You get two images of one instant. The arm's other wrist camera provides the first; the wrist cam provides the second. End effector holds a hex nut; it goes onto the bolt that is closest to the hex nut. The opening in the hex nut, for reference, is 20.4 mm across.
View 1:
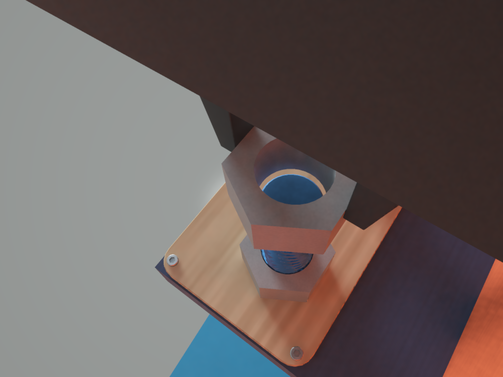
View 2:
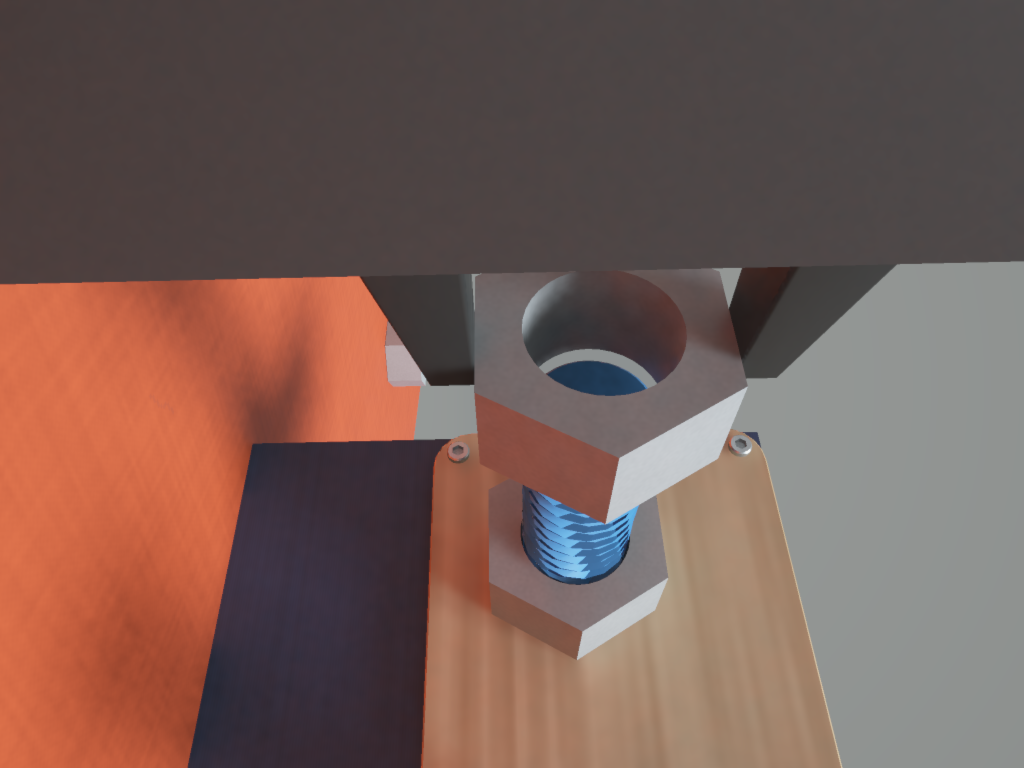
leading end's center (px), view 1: [291, 199]
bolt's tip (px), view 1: [291, 201]
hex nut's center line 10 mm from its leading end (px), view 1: [293, 181]
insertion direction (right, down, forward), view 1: [0.05, 0.48, 0.88]
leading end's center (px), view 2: [593, 405]
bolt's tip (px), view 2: [591, 411]
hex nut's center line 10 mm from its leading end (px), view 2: [599, 362]
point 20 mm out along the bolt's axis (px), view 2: [604, 320]
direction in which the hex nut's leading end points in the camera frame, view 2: [0.01, 0.58, 0.81]
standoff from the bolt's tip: 0.15 cm
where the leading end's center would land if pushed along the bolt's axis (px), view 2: [592, 411]
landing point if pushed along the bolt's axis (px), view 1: [291, 201]
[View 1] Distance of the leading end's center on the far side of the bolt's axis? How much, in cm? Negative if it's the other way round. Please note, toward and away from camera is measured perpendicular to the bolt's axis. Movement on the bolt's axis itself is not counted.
0.00
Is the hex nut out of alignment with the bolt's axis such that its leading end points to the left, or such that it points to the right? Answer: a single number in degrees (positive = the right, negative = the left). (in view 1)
0
